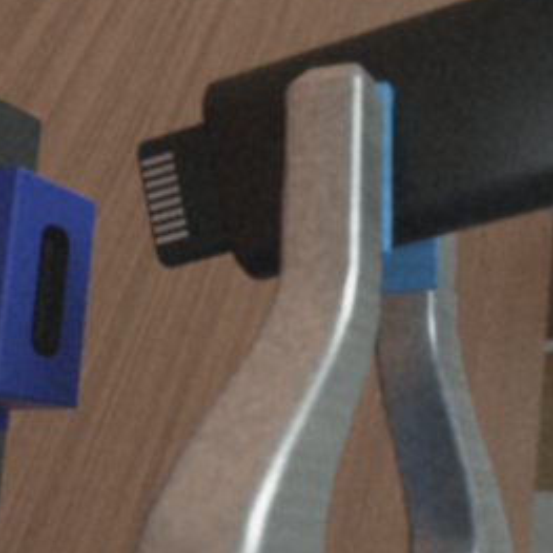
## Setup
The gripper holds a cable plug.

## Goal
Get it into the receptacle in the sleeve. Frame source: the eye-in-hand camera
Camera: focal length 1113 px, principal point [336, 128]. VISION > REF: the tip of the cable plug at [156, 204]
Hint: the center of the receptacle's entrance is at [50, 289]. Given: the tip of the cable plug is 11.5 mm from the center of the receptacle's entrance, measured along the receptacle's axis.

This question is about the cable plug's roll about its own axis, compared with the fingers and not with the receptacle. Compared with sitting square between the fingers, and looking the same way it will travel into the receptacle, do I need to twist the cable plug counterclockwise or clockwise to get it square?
clockwise
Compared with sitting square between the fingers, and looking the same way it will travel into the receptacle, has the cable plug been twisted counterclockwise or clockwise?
counterclockwise
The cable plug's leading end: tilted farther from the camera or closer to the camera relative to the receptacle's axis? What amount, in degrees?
0°
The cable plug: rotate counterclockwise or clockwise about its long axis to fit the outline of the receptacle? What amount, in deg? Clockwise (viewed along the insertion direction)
clockwise, 13°
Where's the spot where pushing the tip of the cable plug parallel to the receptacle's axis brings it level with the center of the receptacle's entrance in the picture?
[60, 213]
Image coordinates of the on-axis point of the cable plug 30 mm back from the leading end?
[436, 123]
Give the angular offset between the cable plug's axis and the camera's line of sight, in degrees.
61°
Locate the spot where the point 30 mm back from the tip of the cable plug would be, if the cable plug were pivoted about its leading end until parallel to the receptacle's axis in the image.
[445, 178]
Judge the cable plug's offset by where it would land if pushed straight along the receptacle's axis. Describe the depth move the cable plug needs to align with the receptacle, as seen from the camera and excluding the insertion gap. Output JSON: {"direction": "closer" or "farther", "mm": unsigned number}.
{"direction": "closer", "mm": 2}
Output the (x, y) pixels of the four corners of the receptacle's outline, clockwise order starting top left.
[43, 219], [71, 231], [58, 359], [28, 353]
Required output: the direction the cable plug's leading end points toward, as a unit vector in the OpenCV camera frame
[-0.91, 0.27, 0.33]
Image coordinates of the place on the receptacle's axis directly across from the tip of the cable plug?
[149, 283]
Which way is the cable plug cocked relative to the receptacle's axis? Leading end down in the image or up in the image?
down
